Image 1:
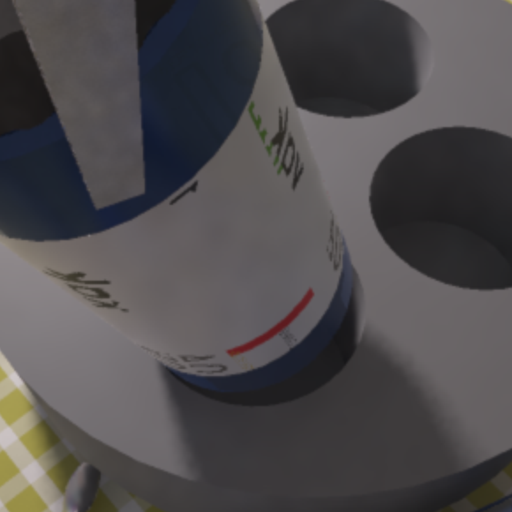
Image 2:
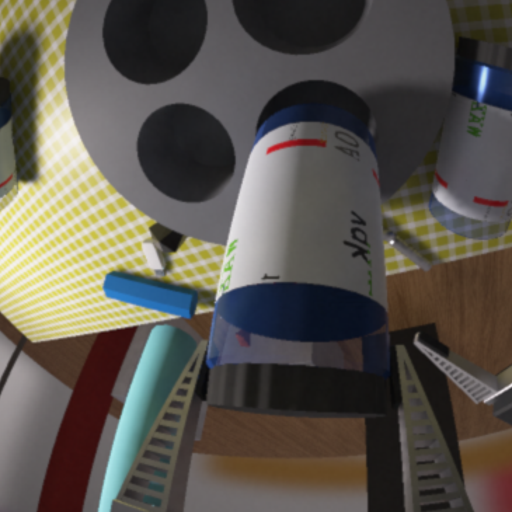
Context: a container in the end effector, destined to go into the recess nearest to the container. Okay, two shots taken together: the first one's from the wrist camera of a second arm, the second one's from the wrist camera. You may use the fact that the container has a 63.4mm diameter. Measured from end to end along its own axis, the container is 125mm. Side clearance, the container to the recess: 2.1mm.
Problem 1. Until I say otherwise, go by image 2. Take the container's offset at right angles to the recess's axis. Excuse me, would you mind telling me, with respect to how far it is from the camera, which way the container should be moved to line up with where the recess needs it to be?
Nearer the camera

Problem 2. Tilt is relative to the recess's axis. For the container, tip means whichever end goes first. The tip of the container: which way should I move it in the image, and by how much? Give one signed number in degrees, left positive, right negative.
-3°

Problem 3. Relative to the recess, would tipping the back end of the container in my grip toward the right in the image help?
No

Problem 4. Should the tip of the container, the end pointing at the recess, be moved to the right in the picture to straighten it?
Yes

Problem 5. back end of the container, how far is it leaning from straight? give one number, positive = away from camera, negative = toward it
+18°

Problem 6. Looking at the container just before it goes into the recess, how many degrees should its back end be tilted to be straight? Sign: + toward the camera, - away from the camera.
+18°
